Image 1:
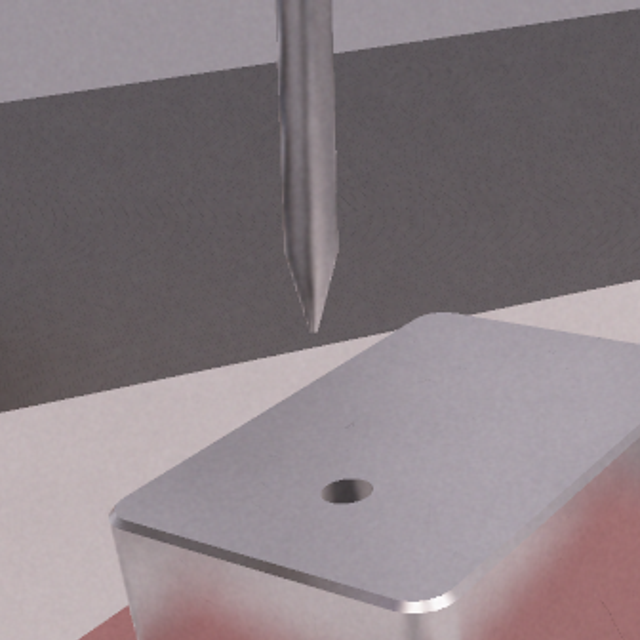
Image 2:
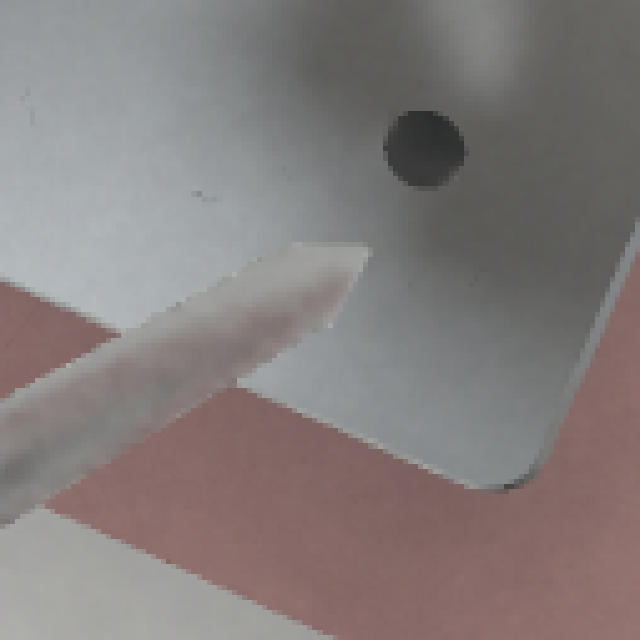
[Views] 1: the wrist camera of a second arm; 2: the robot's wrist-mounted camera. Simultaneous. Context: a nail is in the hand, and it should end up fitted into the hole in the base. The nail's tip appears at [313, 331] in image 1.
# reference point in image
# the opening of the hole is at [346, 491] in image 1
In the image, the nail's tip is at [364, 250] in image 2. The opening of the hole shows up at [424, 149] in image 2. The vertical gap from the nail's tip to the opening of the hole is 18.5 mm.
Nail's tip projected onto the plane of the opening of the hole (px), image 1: [336, 491]
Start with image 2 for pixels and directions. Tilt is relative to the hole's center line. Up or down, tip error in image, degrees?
Down 2°
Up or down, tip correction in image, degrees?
Up 2°
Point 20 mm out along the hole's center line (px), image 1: [322, 317]
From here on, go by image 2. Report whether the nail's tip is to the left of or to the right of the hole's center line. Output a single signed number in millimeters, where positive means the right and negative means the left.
0.2
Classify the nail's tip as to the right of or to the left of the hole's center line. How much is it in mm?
Right, 0.2 mm
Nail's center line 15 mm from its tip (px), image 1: [309, 179]
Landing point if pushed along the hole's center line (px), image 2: [427, 165]
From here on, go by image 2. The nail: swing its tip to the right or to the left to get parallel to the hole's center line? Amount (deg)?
Left, 13°
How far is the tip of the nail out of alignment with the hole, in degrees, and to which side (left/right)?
13 degrees, right
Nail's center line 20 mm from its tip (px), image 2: [199, 347]
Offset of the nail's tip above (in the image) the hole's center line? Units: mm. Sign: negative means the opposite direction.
-1.1
